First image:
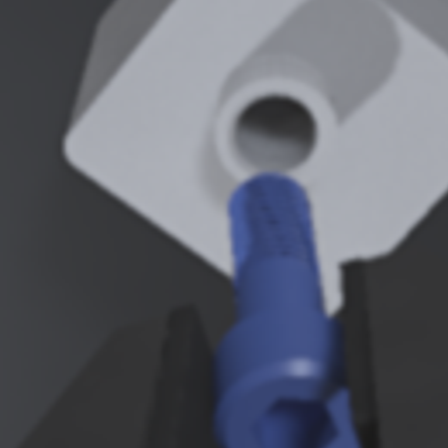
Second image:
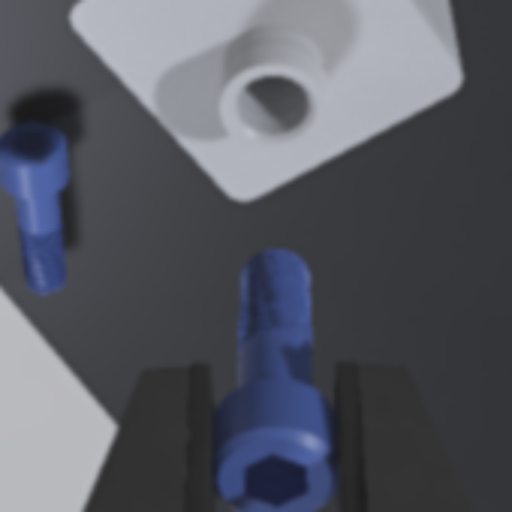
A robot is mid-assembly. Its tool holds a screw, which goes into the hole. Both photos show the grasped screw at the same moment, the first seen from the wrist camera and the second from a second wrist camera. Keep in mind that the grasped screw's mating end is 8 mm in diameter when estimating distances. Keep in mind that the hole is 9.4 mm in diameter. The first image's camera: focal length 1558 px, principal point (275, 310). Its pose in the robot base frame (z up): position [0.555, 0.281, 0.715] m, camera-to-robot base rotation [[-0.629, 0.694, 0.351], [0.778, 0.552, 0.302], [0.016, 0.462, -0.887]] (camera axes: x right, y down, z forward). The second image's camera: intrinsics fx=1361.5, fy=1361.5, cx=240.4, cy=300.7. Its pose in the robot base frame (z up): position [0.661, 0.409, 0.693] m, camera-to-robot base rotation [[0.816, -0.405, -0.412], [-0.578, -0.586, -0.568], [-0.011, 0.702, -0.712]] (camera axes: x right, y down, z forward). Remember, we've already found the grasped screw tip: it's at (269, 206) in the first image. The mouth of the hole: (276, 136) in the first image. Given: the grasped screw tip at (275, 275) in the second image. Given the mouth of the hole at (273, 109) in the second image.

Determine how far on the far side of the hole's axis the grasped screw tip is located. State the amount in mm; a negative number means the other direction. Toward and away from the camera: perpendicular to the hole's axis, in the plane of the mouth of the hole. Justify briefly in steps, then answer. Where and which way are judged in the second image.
The second image: tip at (275, 275), hole at (273, 109)
The first image: tip at (269, 206), hole at (276, 136)
Let g be the gap along the axis, d the offset away from the second image's camera, and s the offset to the right in the second image
s ≈ 0.1 mm
In the second image it looks 19.0 mm out along the axis: 0.6 g + 0.8 d = 19.0
In the first image it looks 6.5 mm out along the axis: 0.36 g - 0.9 d + 0.24 s = 6.5
Solving: g = 26.9 mm, d = 3.6 mm
Answer: 3.6
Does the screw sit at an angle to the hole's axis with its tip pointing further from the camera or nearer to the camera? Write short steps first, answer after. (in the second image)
Tip at (275, 275)
30 mm back along its center line: (275, 455)
If it were straight, that would be at (277, 483)
The difference has a component of 26.0 px nearer to the camera
At about 6.35 px/mm, that's 26.0 / 6.35 = 4.1 mm
Its rear end leans asin(4.1 / 30) = 8° that way, so its tip points further from the camera
Answer: Further
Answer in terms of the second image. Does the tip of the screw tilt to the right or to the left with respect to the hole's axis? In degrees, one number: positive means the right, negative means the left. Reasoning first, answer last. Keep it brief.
Tip at (275, 275)
30 mm back along its center line: (275, 455)
If it were straight, that would be at (277, 483)
The difference has a component of 2.2 px to the left
At about 10.16 px/mm, that's 2.2 / 10.16 = 0.2 mm
Its rear end leans asin(0.2 / 30) = 0° that way
Answer: 0
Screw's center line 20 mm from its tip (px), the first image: (283, 328)
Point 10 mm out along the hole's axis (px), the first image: (278, 170)
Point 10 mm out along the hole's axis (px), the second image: (273, 158)
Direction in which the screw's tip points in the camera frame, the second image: [0.02, -0.60, 0.80]
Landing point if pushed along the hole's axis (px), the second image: (273, 131)
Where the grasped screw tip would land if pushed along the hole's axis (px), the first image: (266, 107)
